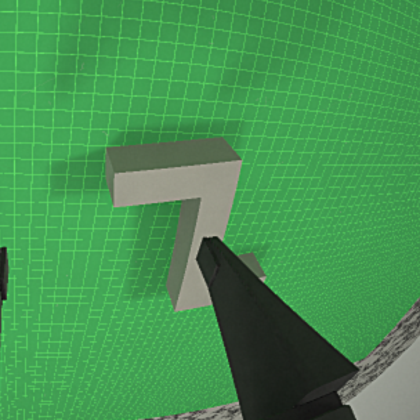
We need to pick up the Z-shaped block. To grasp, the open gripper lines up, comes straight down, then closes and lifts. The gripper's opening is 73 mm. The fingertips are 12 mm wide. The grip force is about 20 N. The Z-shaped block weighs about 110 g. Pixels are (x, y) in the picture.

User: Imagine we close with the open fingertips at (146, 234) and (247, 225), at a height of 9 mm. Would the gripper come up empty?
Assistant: No
